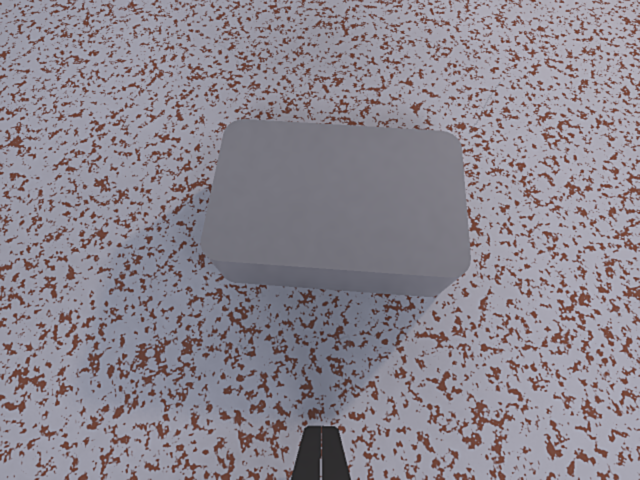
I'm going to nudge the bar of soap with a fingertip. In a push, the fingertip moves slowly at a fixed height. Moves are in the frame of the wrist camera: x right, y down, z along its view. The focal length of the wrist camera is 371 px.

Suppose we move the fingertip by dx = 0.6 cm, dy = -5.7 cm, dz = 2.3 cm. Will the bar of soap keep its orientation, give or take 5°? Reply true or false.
true

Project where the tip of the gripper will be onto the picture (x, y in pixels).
[337, 231]

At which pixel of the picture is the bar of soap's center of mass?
[336, 208]

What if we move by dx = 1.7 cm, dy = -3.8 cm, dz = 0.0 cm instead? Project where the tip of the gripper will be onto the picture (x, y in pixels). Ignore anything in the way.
[381, 298]
